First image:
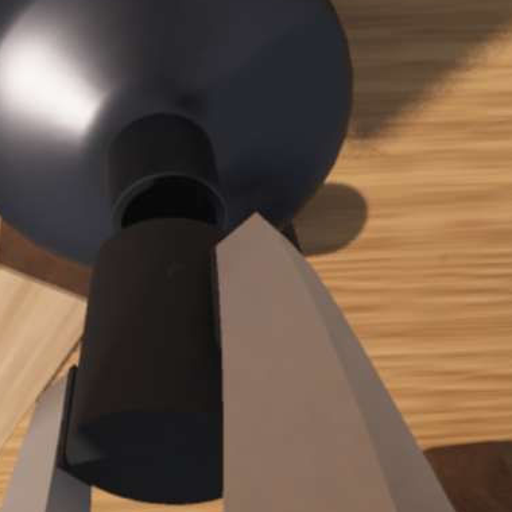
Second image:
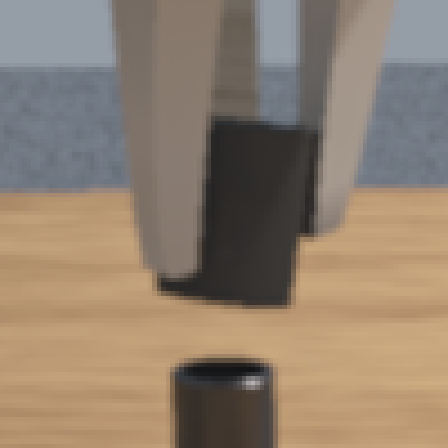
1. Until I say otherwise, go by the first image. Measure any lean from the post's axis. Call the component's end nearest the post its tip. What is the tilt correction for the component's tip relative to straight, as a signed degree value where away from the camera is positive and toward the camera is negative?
+8°
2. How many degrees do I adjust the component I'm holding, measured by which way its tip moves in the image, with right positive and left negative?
-9°
